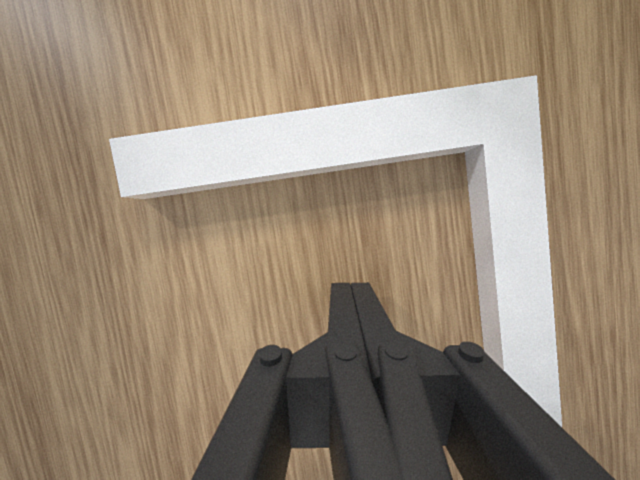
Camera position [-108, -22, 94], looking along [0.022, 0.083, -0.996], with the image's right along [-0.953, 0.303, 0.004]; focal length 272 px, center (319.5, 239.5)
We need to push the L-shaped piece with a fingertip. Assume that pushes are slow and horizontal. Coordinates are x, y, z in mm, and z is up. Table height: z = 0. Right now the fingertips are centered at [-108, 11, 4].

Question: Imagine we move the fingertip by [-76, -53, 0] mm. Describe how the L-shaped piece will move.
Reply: It slides along with almost no turn.

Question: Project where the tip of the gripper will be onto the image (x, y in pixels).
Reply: [528, 81]

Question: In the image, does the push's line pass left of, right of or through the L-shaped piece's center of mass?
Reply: Through it

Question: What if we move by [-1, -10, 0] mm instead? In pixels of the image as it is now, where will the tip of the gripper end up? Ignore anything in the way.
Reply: [344, 279]
